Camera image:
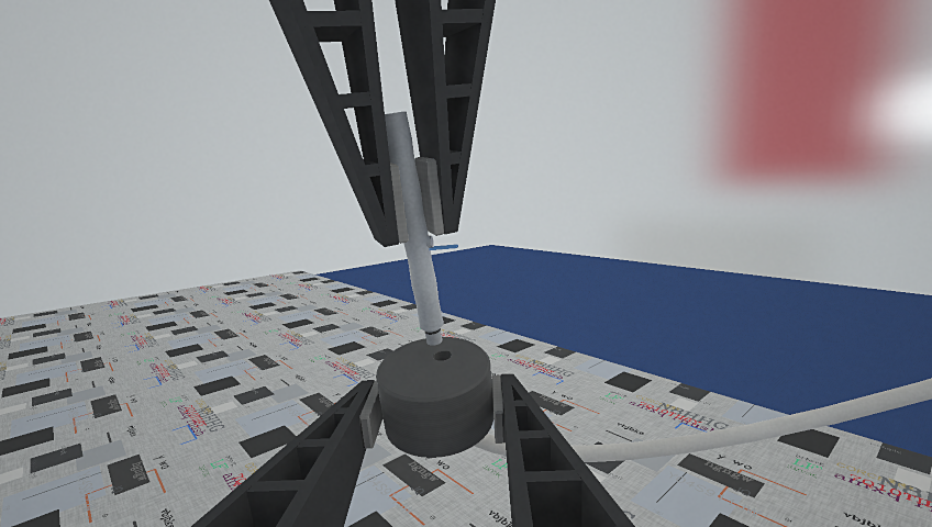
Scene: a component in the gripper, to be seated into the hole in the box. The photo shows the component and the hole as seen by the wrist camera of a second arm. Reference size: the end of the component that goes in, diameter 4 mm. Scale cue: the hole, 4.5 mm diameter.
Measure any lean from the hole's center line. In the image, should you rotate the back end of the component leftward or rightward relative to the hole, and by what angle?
Rightward, 3°
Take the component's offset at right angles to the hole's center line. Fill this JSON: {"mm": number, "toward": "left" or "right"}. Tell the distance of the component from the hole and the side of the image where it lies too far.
{"mm": 1.5, "toward": "left"}
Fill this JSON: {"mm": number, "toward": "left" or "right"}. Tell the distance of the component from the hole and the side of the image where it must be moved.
{"mm": 1.5, "toward": "right"}
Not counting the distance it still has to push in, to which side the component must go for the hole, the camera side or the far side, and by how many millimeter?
To the camera side, 1.4 mm.
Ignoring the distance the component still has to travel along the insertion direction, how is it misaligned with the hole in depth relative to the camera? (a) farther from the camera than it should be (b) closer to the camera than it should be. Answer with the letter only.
a
